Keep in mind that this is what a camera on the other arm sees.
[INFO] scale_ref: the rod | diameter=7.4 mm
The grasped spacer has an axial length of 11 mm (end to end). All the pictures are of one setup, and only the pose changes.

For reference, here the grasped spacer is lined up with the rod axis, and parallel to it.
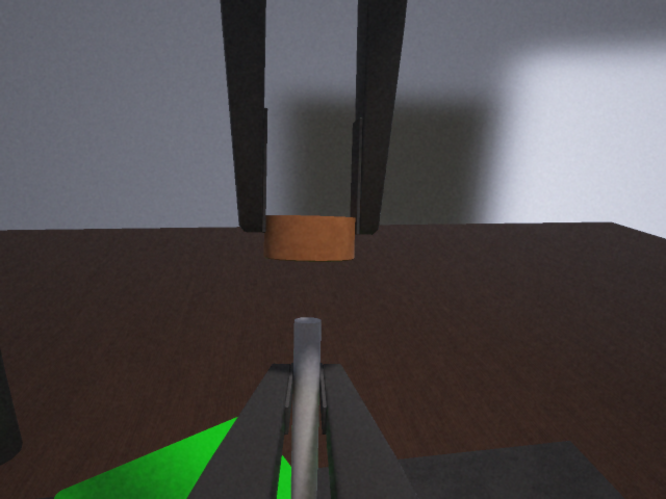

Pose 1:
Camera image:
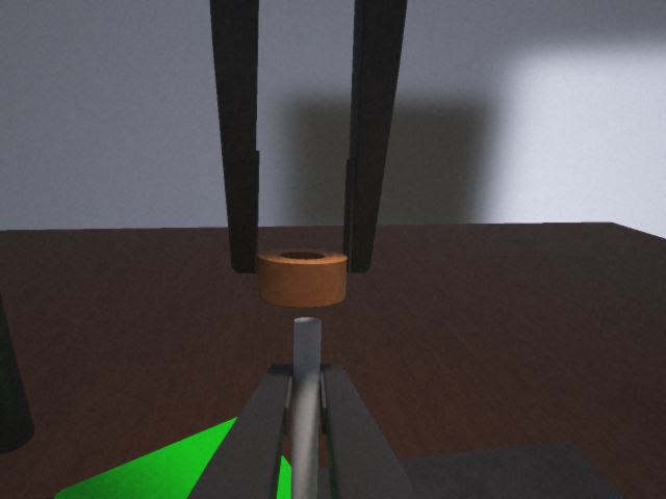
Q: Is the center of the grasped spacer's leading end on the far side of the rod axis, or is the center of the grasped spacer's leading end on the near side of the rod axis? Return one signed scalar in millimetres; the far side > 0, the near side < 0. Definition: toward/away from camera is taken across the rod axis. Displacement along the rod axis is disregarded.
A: 1
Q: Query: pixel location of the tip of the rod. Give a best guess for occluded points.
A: (307, 320)

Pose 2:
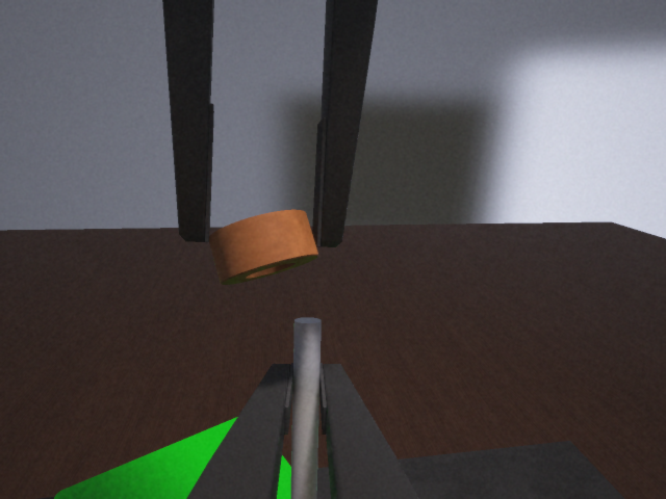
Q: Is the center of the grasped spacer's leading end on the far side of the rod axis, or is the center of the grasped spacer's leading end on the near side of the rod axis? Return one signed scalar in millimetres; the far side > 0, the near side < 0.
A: -11
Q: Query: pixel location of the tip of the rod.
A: (307, 320)

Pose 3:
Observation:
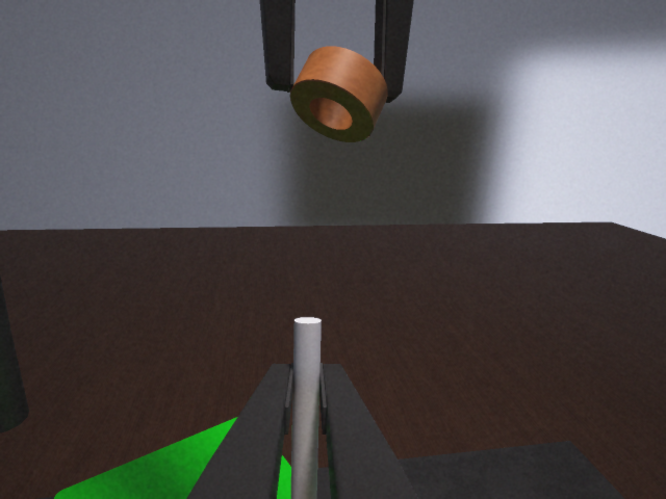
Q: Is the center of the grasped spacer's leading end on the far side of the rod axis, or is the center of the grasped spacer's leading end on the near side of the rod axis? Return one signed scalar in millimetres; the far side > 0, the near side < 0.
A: 2
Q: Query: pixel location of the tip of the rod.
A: (307, 320)

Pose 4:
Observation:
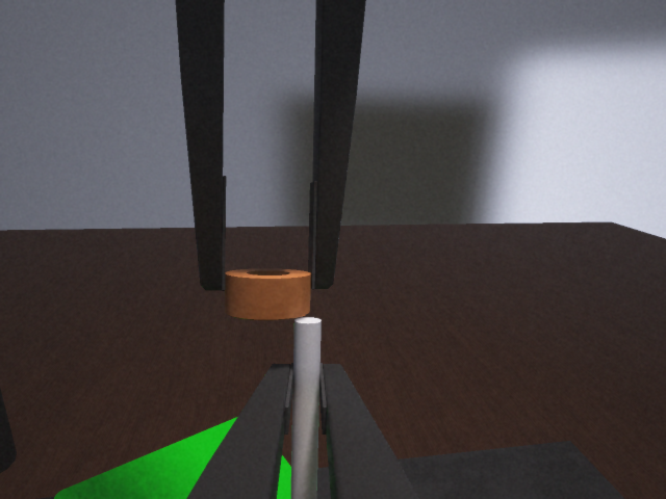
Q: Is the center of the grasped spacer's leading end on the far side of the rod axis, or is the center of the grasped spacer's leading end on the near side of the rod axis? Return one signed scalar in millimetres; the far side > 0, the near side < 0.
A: 8
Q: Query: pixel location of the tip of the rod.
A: (307, 320)
